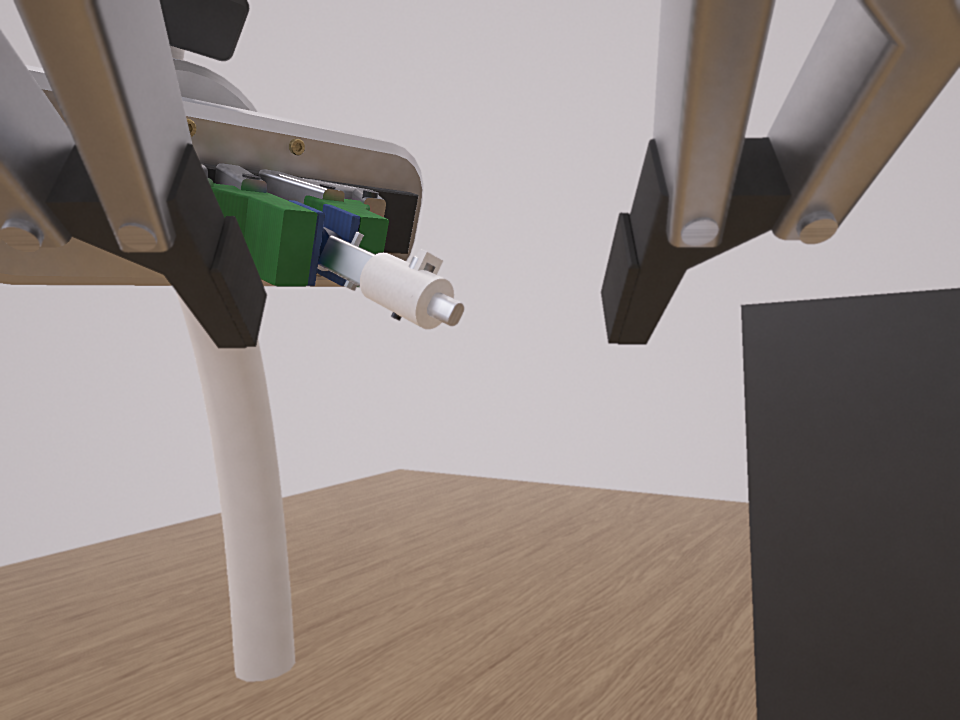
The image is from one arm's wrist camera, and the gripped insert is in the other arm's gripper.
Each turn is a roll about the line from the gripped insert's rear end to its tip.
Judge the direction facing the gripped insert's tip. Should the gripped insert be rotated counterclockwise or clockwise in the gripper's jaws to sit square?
Counterclockwise
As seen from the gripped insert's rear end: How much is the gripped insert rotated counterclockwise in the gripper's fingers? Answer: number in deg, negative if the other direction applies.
20
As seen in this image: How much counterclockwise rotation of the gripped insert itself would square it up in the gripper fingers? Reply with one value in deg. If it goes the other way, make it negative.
20
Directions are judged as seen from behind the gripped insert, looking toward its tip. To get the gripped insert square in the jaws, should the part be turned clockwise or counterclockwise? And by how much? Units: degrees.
Clockwise, 20°
